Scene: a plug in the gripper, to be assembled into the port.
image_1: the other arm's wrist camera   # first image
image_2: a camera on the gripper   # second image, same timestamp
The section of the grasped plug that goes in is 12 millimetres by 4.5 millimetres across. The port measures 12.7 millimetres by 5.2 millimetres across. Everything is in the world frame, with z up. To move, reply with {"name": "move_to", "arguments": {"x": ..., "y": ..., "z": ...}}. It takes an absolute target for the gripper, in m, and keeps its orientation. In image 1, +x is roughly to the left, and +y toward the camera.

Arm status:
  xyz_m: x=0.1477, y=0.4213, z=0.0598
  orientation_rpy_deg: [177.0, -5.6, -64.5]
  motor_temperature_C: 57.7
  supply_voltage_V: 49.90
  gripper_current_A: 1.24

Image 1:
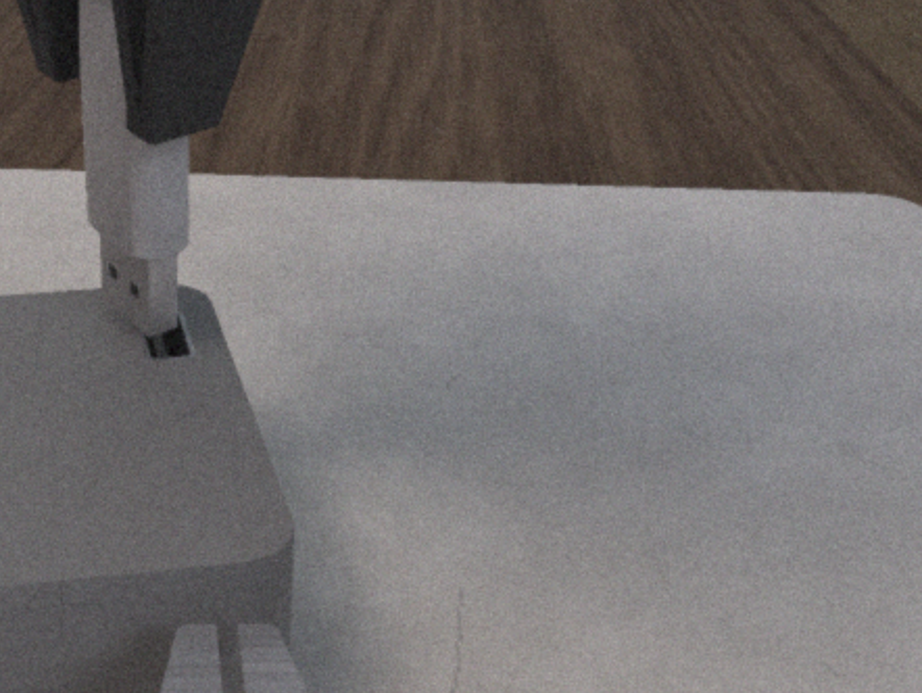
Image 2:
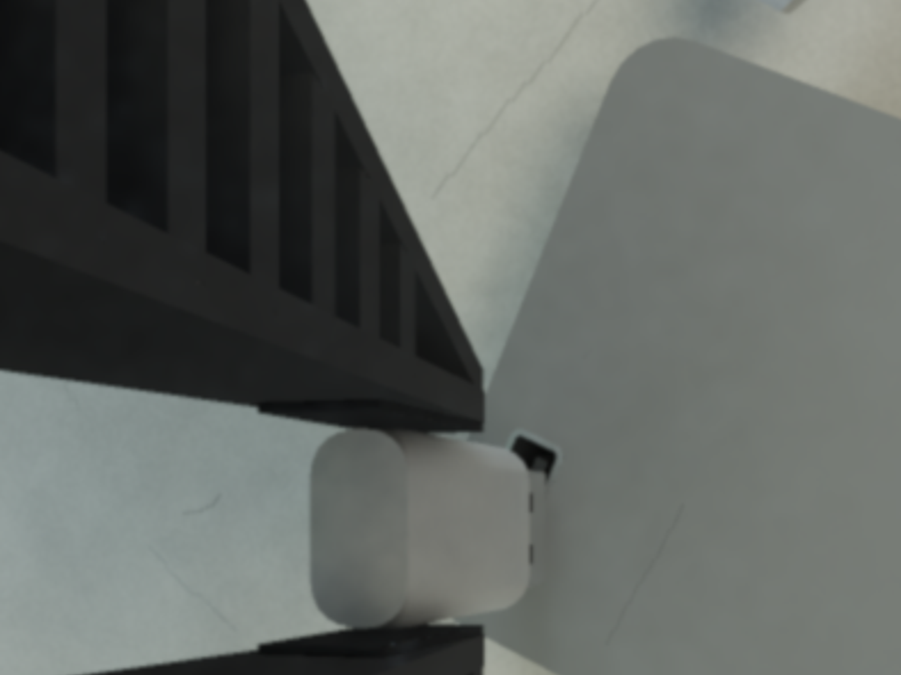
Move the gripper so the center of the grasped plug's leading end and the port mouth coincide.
{"name": "move_to", "arguments": {"x": 0.1446, "y": 0.4234, "z": 0.0573}}
